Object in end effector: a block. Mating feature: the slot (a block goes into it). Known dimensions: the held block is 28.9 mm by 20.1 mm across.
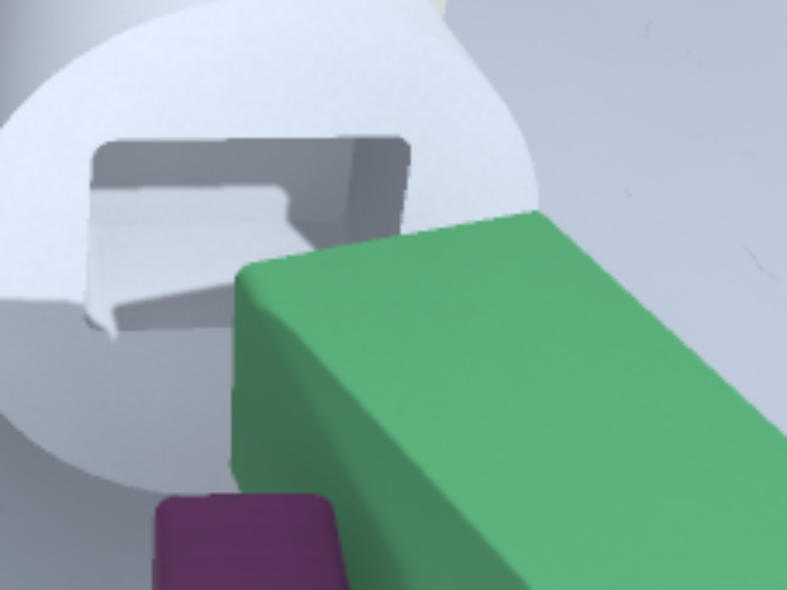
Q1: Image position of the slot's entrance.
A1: (246, 235)

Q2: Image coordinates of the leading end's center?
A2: (387, 335)

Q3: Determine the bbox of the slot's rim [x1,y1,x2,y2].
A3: [83, 135, 414, 332]

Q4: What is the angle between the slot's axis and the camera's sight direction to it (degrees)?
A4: 42

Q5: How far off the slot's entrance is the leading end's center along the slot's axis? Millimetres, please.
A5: 11.6 mm

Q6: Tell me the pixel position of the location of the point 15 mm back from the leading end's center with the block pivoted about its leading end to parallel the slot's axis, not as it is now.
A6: (455, 500)

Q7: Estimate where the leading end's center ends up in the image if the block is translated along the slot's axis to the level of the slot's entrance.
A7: (348, 240)

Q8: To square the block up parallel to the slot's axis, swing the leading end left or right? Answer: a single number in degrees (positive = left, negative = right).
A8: -11

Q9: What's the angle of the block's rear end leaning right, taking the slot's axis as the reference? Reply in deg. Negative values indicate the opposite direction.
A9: 11

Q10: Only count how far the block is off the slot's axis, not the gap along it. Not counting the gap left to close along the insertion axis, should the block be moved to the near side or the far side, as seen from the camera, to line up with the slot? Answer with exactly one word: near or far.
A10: near

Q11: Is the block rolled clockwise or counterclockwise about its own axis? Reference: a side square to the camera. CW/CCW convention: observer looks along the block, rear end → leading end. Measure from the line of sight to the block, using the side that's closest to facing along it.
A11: clockwise

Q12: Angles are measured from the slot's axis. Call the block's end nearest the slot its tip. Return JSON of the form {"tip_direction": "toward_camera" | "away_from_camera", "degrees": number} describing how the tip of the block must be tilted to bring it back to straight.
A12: {"tip_direction": "toward_camera", "degrees": 2}

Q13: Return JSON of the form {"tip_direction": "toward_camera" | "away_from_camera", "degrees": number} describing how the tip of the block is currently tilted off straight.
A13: {"tip_direction": "away_from_camera", "degrees": 2}

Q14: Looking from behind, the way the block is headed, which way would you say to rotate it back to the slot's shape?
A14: Clockwise.

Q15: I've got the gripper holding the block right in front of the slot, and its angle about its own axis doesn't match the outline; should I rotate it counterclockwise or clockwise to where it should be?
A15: Rotate it 2° clockwise.
